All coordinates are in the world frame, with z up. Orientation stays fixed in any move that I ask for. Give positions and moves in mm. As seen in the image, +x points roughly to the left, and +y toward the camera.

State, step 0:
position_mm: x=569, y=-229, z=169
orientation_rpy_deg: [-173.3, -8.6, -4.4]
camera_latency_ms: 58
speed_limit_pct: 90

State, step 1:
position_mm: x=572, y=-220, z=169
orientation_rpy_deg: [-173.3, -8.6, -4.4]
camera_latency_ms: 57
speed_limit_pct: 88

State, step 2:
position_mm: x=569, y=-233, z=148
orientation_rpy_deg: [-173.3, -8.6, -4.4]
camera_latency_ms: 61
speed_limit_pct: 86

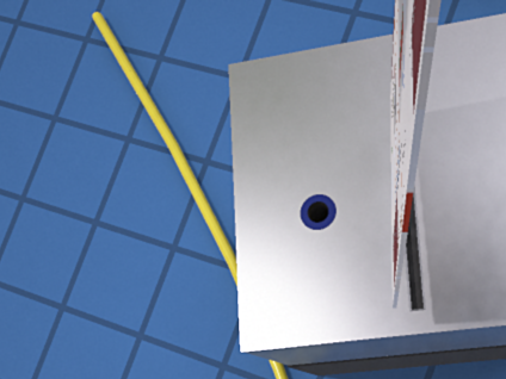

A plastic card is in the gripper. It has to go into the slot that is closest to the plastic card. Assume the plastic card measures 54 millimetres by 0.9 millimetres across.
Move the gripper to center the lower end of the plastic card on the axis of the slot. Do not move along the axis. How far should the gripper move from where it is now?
x=-3, y=-4, z=0
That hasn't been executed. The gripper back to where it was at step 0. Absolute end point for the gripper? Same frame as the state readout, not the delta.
x=569, y=-229, z=169
